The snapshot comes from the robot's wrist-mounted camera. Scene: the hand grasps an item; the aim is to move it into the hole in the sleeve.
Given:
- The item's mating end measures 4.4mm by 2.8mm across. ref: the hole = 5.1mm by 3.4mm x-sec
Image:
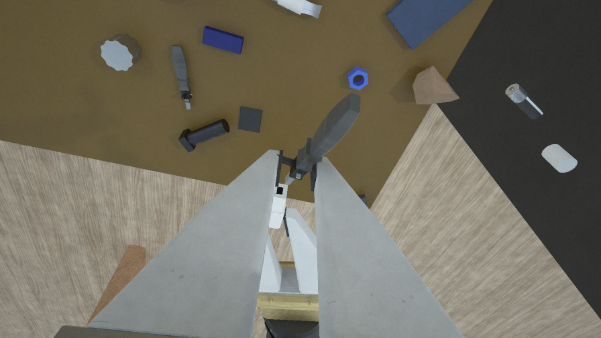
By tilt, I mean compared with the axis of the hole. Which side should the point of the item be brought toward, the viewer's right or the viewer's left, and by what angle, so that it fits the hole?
The viewer's right, 13°
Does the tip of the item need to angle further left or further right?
Further right
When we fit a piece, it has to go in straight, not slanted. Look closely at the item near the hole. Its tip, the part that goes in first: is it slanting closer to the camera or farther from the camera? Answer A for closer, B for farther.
B
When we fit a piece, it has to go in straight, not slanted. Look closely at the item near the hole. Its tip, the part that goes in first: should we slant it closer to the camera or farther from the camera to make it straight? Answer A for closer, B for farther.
A
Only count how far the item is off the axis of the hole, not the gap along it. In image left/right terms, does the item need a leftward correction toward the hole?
Yes
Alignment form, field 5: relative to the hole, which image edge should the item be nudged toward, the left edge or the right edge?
Left edge
